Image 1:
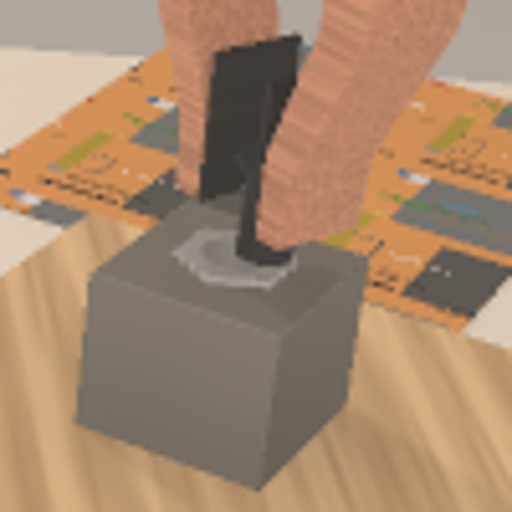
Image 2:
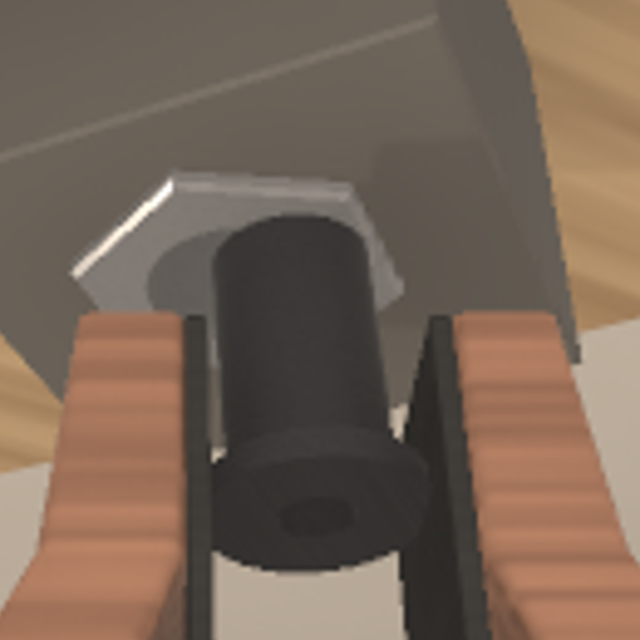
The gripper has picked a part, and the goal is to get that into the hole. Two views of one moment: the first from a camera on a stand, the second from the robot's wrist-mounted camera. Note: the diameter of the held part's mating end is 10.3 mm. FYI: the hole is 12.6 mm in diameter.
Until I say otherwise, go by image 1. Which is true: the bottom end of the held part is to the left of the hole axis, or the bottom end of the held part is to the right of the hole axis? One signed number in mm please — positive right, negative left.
4.8
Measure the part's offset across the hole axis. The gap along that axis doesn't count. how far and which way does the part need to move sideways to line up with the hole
4.8 mm left
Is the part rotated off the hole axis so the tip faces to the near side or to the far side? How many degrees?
far side, 1°
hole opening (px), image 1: (235, 254)
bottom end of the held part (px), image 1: (263, 252)
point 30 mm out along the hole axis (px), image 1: (255, 100)
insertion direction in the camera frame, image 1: [-0.09, 0.89, 0.45]
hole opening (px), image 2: (239, 287)
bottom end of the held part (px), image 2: (290, 264)
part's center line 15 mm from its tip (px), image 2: (310, 459)
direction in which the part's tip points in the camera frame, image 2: [-0.03, -0.83, 0.56]
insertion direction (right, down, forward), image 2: [0.00, -0.83, 0.56]
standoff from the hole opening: 0.9 mm
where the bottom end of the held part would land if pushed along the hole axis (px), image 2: (289, 253)
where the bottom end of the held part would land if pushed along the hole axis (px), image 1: (262, 257)
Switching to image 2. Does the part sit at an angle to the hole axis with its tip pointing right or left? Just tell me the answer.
left
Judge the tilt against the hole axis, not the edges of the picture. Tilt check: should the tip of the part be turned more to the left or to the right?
right
